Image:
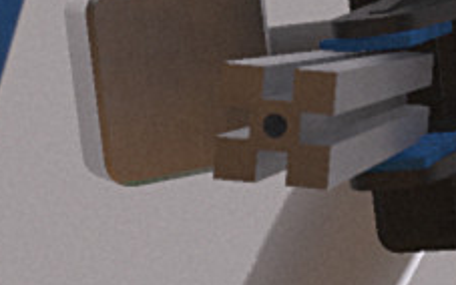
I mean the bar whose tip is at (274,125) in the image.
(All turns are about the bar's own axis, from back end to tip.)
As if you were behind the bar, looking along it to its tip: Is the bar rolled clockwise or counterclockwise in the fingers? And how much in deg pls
counterclockwise, 11 deg

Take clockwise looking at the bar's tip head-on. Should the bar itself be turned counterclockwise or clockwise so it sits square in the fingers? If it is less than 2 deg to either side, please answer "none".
counterclockwise

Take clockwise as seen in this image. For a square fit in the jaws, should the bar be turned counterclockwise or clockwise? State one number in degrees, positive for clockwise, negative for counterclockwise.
-11
